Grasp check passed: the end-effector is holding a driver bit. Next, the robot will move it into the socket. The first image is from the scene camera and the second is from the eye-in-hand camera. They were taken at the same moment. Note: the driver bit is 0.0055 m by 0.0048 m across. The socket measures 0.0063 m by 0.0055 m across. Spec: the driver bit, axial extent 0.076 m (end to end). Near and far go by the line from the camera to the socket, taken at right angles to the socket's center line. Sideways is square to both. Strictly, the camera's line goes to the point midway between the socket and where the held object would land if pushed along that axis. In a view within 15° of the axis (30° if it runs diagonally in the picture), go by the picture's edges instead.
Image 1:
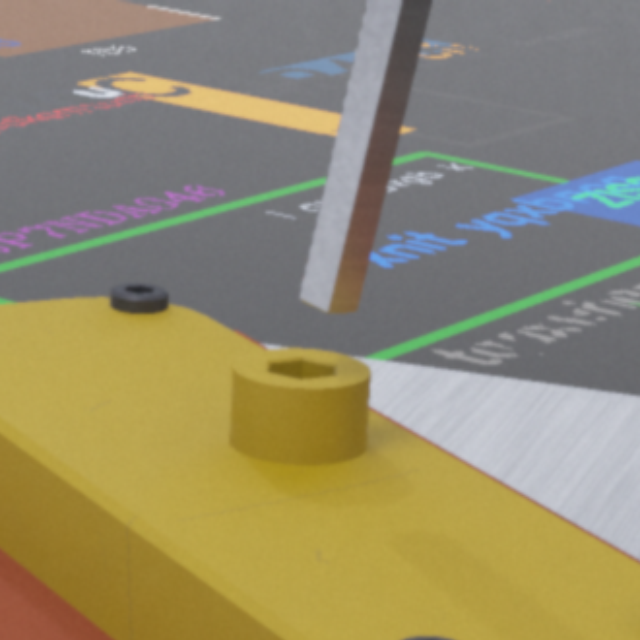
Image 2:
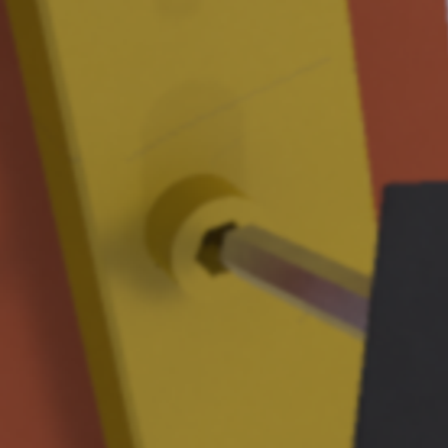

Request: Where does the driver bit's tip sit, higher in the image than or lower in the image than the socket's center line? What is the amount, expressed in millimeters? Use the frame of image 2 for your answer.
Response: higher, 1.3 mm
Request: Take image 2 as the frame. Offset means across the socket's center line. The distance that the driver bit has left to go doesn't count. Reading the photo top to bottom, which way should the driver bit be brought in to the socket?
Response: Toward the bottom
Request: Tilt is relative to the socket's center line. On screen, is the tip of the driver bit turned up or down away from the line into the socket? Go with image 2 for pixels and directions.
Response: down
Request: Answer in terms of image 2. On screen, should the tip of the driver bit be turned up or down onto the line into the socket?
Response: up
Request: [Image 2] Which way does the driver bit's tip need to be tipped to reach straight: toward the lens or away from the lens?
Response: Toward the lens, by 13°.
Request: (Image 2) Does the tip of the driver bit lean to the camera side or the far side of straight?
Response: It leans to the far side, by 13°.
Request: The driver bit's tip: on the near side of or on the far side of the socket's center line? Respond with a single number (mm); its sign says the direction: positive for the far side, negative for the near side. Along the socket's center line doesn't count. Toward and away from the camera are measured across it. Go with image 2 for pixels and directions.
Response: -2.8
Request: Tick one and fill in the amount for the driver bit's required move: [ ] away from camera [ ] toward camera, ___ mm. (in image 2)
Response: Away from camera, 2.8 mm
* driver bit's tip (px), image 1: (328, 300)
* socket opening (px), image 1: (302, 368)
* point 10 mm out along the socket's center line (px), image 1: (307, 252)
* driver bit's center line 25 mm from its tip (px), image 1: (394, 21)
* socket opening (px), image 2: (223, 249)
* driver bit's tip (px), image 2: (244, 249)
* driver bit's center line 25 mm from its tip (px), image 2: (343, 297)
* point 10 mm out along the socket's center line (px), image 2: (268, 287)
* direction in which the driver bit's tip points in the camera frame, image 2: [-0.48, -0.21, 0.85]
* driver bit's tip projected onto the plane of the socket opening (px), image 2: (215, 225)
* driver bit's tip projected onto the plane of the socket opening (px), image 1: (324, 377)
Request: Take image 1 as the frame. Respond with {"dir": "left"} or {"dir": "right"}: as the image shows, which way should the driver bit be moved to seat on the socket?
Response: {"dir": "left"}
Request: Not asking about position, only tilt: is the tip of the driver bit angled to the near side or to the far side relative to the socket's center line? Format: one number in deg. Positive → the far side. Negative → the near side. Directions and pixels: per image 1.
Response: 11
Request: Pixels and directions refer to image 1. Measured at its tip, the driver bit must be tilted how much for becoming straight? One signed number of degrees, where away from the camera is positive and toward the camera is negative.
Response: -11°
